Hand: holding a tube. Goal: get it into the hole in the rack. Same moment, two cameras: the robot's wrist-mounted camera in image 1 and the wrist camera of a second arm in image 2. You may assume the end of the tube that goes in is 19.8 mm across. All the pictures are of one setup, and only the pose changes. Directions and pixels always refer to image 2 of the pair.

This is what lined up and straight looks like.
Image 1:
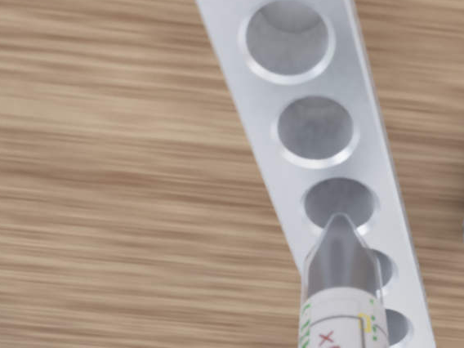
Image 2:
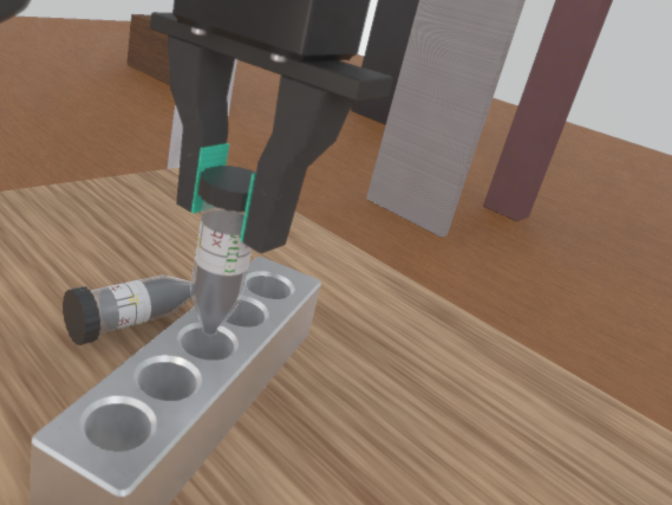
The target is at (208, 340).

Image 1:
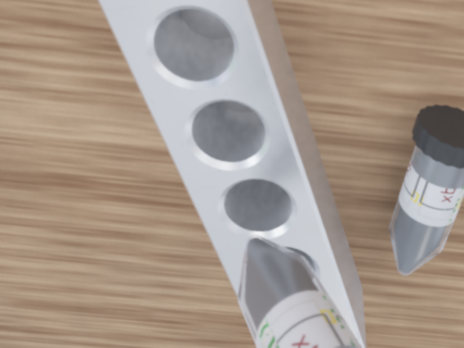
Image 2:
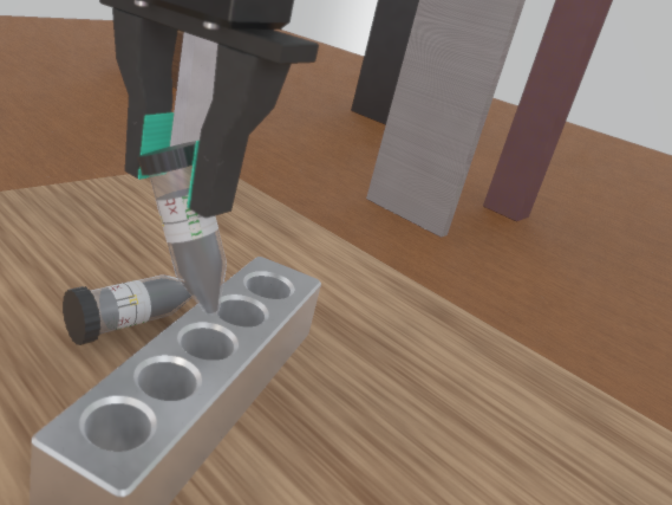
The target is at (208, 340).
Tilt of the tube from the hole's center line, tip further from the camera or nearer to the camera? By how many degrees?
13° nearer
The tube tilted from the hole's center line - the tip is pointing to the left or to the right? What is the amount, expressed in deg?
23° right
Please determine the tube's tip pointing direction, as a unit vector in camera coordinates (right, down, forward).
[0.23, 0.96, 0.18]
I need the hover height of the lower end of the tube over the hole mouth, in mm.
12

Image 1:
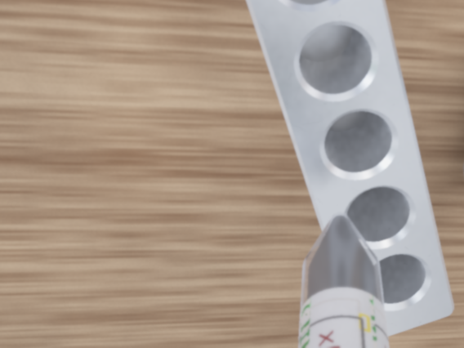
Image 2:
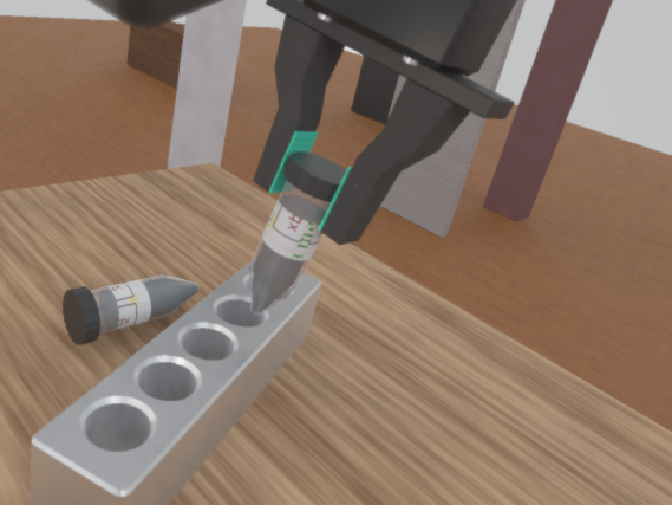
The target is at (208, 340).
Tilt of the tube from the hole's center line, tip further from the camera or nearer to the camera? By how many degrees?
1° further
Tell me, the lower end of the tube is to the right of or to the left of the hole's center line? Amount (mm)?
16 mm right
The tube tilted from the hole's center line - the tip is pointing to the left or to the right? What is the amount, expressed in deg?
11° left
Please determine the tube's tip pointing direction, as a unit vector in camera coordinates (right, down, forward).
[-0.35, 0.84, 0.41]
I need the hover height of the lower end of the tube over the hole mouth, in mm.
12

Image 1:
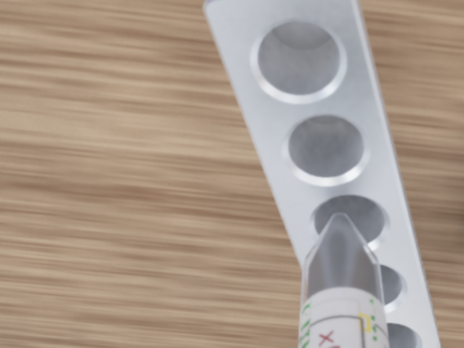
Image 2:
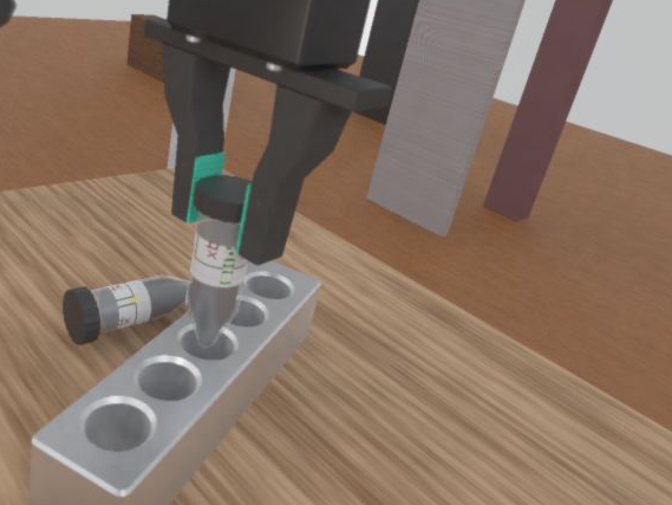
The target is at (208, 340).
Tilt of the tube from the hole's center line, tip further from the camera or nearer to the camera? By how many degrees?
0°
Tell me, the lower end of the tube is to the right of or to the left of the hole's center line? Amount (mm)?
1 mm left
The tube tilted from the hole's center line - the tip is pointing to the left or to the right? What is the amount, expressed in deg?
0°
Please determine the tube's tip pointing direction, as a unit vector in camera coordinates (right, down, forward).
[-0.16, 0.90, 0.41]
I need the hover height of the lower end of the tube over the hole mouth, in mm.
2

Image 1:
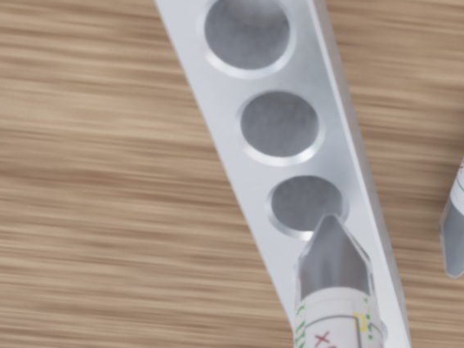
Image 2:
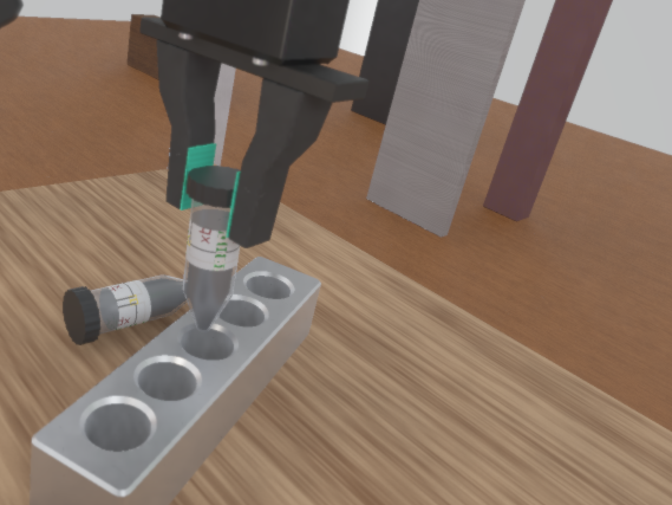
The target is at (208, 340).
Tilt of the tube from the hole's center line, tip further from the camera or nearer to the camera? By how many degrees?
2° nearer
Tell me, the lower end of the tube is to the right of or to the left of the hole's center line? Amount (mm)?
3 mm left
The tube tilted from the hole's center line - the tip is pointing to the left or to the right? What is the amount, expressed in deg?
2° right
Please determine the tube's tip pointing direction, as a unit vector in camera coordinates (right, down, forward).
[-0.13, 0.92, 0.38]
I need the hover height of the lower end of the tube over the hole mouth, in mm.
0
